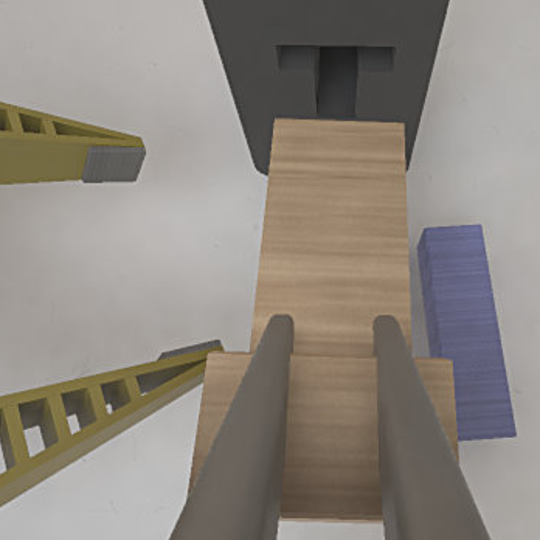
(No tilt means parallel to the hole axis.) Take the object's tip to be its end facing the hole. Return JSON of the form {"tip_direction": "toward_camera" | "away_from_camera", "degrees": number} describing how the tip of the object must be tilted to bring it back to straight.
{"tip_direction": "toward_camera", "degrees": 8.2}

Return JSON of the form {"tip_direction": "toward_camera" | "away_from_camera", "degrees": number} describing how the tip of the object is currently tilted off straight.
{"tip_direction": "away_from_camera", "degrees": 8.2}

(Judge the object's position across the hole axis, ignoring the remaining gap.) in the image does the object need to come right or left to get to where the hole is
left

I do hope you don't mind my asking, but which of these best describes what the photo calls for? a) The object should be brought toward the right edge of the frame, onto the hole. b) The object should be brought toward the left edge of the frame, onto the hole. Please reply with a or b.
b

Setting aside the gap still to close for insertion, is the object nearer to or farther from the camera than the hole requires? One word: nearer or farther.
nearer

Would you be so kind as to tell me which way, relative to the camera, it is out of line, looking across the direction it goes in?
Toward the camera

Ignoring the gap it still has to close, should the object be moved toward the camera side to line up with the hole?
No
